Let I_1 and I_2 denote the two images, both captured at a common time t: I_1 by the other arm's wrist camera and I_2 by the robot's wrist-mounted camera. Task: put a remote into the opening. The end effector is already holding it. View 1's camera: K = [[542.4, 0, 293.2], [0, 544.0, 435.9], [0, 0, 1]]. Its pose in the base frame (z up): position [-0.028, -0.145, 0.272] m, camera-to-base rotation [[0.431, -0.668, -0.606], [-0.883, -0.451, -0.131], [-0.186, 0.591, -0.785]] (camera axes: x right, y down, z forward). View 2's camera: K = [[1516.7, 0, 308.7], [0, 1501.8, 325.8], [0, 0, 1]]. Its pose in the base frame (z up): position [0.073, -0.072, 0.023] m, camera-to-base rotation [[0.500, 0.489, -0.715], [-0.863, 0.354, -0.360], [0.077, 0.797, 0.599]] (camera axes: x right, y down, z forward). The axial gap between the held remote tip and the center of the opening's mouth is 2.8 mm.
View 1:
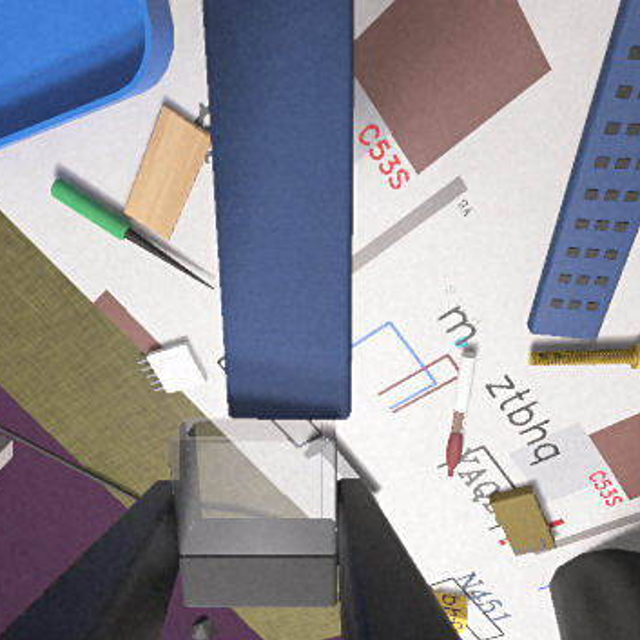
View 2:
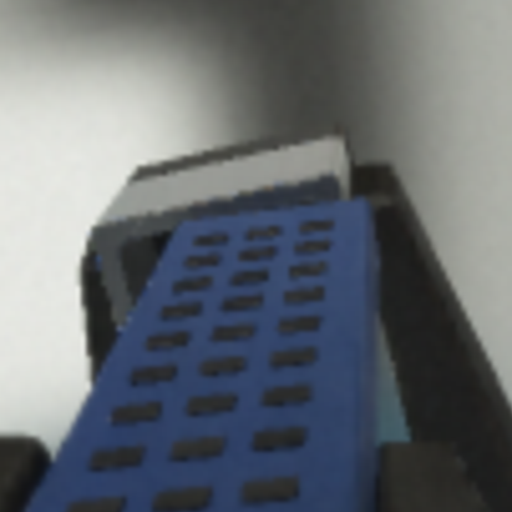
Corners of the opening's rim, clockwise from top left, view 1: (196, 420), (321, 418), (322, 435), (184, 436)
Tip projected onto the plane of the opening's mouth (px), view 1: (291, 424)
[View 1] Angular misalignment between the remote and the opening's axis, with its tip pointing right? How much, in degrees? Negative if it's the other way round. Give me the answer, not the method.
0
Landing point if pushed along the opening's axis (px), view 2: (279, 240)
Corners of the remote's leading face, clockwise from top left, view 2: (182, 226), (364, 202), (373, 263), (192, 286)
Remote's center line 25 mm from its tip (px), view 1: (288, 317)
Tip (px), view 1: (290, 414)
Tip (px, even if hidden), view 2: (277, 245)
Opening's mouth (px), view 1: (256, 427)
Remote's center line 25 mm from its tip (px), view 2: (266, 289)
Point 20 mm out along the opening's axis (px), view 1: (252, 350)
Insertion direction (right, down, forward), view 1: [0.02, 0.95, 0.30]
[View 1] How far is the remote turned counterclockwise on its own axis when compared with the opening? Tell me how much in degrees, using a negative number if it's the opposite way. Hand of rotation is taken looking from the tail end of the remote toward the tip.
-5
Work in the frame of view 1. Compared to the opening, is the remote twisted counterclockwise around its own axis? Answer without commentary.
No
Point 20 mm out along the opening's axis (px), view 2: (214, 298)
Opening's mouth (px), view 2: (227, 263)
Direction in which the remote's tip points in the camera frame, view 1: [0.02, 0.95, 0.30]
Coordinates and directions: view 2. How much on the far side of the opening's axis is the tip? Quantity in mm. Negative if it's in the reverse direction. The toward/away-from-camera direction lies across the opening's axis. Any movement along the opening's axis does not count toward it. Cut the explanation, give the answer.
-6.3
